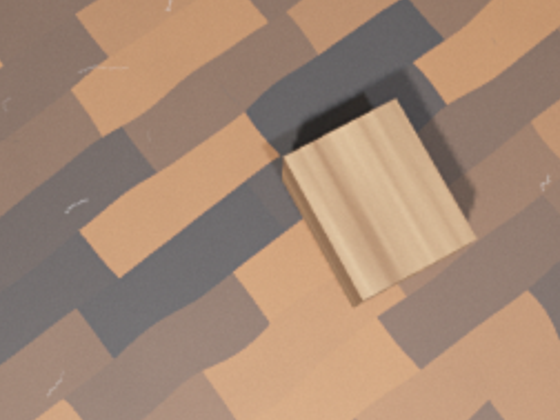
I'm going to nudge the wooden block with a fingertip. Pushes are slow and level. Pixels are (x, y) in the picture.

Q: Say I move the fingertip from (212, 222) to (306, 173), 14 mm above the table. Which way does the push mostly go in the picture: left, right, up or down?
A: right

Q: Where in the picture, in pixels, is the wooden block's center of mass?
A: (373, 207)

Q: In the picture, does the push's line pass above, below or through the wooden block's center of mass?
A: Above it

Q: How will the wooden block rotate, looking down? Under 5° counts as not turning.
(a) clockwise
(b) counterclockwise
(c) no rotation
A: a
